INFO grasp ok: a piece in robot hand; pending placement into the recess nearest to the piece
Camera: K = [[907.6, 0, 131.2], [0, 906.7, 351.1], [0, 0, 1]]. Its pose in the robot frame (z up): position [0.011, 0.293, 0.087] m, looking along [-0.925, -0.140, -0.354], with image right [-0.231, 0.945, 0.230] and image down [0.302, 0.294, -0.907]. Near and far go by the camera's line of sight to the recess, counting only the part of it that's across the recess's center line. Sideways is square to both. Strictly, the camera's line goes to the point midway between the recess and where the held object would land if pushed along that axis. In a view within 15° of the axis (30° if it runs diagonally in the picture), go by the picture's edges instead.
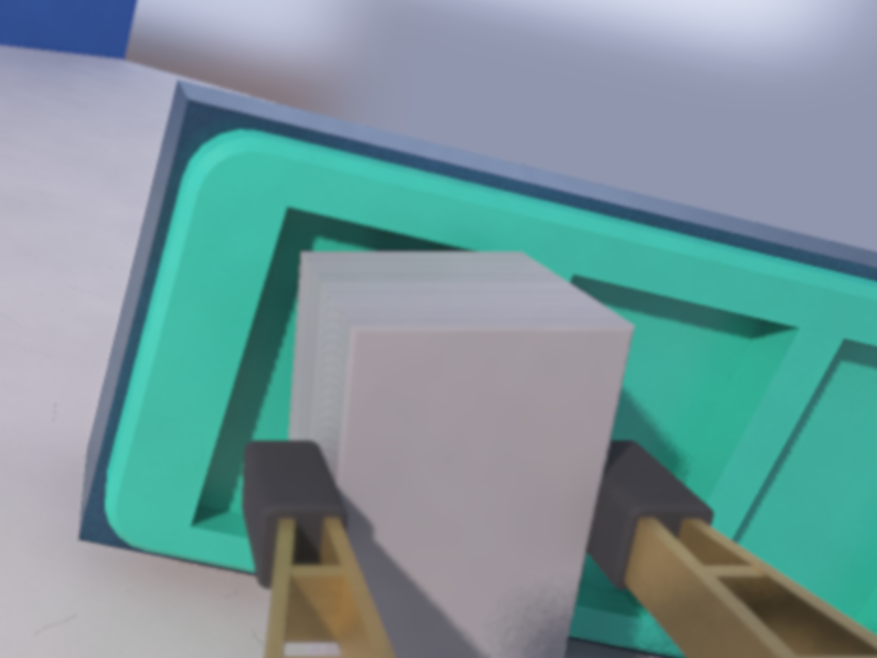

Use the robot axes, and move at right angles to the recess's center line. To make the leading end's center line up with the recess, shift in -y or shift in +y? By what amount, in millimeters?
4.8 mm -y
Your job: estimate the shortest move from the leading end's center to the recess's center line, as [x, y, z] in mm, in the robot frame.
[1.2, -4.8, -2.2]
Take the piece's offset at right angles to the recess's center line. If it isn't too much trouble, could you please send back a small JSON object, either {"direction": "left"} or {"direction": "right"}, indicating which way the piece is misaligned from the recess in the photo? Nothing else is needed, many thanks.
{"direction": "right"}
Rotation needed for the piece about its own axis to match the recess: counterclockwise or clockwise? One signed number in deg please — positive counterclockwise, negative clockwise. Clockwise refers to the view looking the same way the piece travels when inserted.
-13.3
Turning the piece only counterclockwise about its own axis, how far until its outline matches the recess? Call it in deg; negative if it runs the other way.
-13.3
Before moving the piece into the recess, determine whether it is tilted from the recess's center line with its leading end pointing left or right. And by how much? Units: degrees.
0.0 degrees
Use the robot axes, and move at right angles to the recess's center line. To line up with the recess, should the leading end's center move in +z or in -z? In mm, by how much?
2.2 mm -z
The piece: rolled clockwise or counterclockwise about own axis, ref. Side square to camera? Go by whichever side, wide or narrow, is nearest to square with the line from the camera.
clockwise
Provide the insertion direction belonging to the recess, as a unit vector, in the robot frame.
[-0.97, -0.24, 0.00]
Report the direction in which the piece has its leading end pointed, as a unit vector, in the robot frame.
[-0.97, -0.24, 0.00]
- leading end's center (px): (392, 408)
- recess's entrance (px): (348, 402)
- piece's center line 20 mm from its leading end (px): (434, 475)
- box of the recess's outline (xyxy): [190, 206, 527, 570]
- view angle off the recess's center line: 27.8 degrees
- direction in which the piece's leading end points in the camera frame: [0.00, -0.36, 0.93]
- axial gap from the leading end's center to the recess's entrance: 4.3 mm
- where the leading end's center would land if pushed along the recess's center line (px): (384, 396)
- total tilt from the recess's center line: 0.0 degrees
